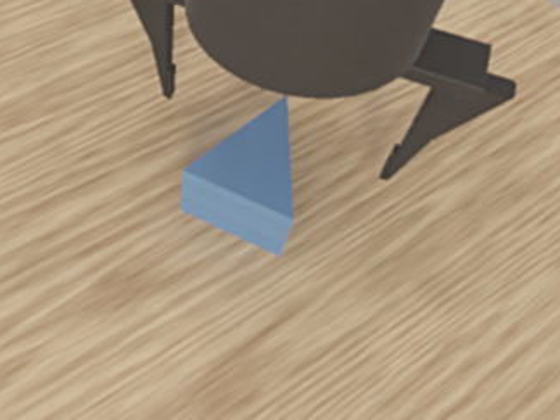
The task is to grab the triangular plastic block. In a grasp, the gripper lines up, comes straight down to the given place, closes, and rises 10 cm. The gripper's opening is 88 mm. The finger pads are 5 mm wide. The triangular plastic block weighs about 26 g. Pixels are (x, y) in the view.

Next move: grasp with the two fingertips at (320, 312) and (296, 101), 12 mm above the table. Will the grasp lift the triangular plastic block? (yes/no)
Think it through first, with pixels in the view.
Way in: clear.
Between the pads: nothing. They close 5 mm to the side of it.
Answer: no
